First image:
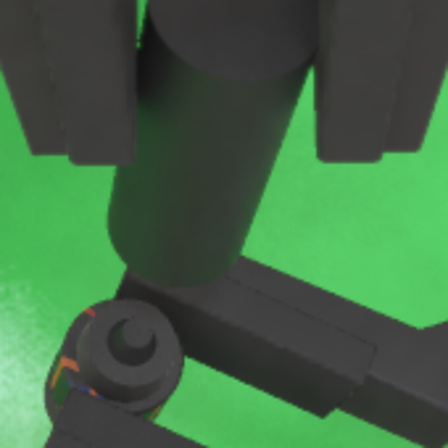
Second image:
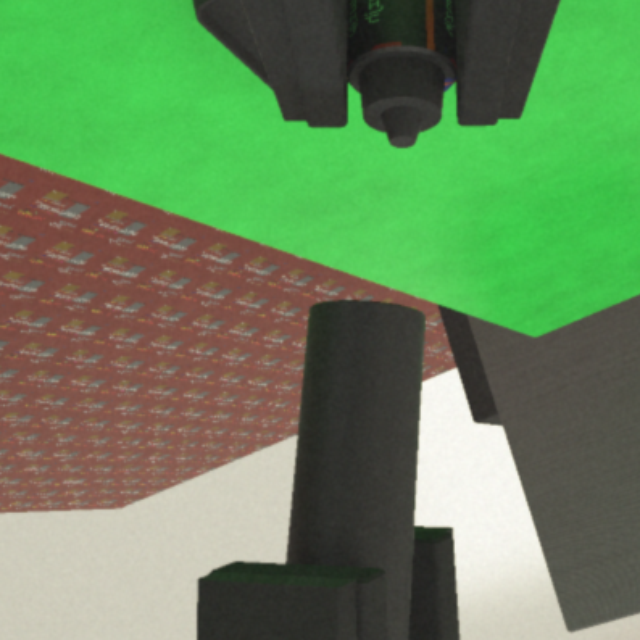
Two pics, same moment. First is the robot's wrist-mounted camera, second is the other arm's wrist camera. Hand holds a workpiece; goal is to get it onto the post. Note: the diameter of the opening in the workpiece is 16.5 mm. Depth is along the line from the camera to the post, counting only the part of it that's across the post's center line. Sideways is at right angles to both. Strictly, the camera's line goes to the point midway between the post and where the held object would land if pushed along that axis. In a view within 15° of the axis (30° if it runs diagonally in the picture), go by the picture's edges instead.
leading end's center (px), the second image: (367, 311)
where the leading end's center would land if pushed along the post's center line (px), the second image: (368, 148)
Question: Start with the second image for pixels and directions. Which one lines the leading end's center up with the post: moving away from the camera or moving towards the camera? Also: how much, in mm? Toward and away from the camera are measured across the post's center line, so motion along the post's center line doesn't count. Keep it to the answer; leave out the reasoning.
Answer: 2 mm towards
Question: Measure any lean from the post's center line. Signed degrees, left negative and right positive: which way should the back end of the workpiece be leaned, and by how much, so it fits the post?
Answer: +4°
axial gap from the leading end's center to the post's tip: 30 mm
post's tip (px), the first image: (137, 332)
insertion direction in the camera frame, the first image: [-0.22, 0.30, 0.93]
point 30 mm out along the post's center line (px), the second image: (404, 310)
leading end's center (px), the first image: (176, 224)
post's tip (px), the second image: (402, 142)
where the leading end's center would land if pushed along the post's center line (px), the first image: (140, 293)
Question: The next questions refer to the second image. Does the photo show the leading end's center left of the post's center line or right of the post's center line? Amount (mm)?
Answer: 6 mm left
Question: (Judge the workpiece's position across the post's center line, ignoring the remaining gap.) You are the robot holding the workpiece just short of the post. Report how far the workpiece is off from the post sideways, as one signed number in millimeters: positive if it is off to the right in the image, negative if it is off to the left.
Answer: -6 mm
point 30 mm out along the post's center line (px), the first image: (174, 267)
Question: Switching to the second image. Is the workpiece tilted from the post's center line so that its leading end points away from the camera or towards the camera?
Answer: towards
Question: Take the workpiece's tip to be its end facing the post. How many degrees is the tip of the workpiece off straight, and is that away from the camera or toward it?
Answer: 6°, toward the camera
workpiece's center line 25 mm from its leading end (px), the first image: (203, 129)
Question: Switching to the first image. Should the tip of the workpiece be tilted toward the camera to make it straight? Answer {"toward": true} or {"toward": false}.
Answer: {"toward": false}
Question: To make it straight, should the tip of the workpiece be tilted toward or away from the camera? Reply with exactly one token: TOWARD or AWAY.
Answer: AWAY
